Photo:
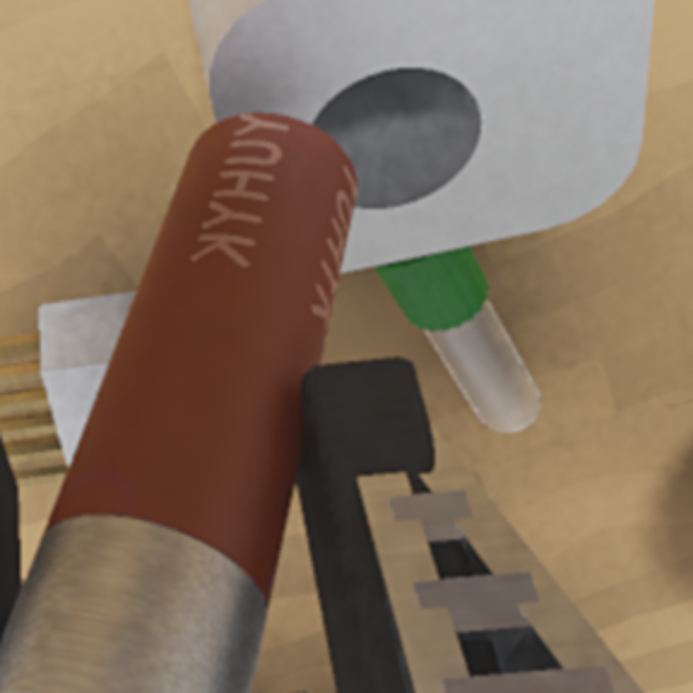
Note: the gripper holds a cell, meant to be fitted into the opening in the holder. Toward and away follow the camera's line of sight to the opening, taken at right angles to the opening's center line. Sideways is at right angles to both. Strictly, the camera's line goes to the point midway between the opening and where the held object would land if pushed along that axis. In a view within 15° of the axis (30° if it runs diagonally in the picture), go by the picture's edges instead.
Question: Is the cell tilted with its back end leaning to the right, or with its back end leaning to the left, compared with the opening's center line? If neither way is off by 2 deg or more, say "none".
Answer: Left

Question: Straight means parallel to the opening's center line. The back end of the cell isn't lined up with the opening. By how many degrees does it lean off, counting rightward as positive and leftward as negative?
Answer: -20°

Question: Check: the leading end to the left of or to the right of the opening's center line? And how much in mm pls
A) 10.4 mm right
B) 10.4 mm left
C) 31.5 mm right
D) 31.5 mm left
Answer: B

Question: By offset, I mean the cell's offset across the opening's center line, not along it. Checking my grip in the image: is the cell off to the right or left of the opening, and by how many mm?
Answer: Left, 10.4 mm
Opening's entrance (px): (391, 142)
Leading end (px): (270, 178)
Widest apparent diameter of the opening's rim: 184 px
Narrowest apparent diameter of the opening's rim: 134 px
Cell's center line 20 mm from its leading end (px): (218, 355)
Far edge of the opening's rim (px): (410, 203)
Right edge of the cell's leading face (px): (355, 167)
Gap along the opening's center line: 3.8 mm
